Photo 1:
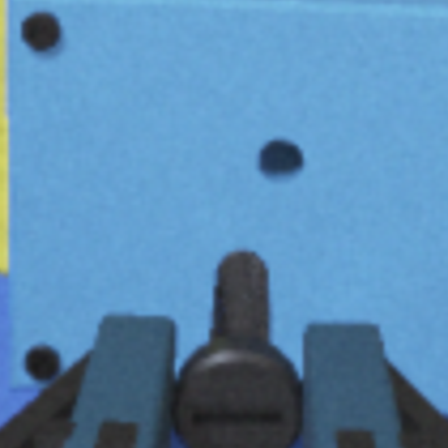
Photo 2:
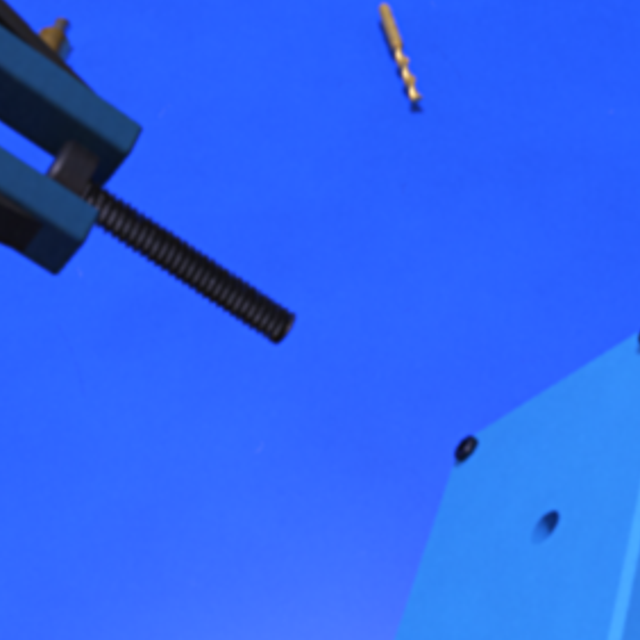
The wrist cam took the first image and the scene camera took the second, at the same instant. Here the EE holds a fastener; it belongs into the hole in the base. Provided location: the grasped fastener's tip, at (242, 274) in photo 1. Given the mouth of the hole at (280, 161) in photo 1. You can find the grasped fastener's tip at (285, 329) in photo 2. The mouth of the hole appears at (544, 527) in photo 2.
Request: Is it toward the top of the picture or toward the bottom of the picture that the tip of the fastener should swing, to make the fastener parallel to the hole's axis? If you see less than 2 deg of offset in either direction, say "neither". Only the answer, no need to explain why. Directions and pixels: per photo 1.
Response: neither
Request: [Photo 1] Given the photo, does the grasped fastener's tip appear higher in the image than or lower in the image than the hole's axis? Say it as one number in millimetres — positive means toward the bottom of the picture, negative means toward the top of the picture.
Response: -0.1
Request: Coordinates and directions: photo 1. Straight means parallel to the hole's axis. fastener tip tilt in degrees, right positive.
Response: -5
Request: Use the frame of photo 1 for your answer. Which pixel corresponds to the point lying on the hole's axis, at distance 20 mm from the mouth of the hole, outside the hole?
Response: (268, 196)
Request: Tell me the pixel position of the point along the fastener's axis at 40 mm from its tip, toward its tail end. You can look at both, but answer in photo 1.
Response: (237, 412)
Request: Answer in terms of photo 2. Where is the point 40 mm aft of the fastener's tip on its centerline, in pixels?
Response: (53, 175)
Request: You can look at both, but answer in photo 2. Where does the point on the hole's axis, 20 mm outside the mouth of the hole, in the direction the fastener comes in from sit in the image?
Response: (453, 458)
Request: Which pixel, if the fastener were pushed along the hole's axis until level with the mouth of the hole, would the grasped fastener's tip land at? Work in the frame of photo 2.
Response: (545, 527)
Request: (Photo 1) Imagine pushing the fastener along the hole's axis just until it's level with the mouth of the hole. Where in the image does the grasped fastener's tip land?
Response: (280, 160)
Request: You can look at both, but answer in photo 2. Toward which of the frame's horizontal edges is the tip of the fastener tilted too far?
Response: Toward the top edge
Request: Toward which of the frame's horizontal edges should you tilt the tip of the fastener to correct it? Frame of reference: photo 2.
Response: Toward the bottom edge
